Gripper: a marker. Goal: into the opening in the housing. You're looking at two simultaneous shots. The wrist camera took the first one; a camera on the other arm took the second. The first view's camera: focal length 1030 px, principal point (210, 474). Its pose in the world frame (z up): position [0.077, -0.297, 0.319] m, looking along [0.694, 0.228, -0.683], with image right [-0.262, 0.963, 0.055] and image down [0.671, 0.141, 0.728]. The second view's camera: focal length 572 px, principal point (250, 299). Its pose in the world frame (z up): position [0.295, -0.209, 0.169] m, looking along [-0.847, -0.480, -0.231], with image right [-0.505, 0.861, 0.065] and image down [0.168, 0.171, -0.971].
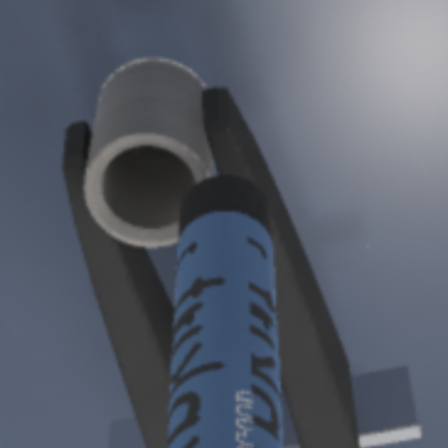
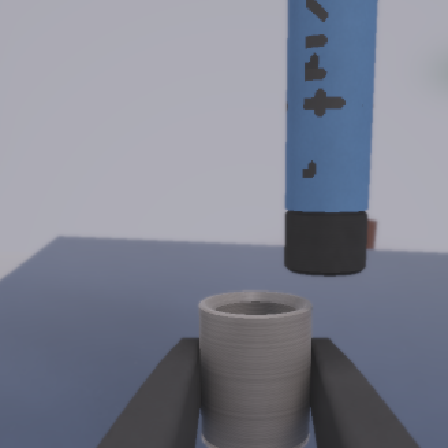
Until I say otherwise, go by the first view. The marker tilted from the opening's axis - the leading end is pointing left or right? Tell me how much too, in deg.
0°
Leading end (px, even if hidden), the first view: (225, 212)
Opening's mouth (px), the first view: (148, 194)
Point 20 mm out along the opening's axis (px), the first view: (142, 253)
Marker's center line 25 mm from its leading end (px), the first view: (225, 292)
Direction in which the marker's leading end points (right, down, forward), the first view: [0.01, -0.73, 0.68]
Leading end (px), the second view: (324, 269)
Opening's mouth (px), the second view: (255, 302)
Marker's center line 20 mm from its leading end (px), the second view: (327, 175)
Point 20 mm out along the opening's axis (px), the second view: (255, 212)
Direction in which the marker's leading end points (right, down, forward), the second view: [0.00, 0.98, 0.22]
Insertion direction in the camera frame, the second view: [0.00, 0.98, 0.22]
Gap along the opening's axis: 7.9 mm
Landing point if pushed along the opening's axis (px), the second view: (323, 305)
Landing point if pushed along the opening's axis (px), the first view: (225, 190)
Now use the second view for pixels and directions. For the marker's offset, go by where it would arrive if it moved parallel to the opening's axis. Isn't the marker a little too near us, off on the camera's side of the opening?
Yes
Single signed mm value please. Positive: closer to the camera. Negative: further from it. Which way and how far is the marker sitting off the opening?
2.0
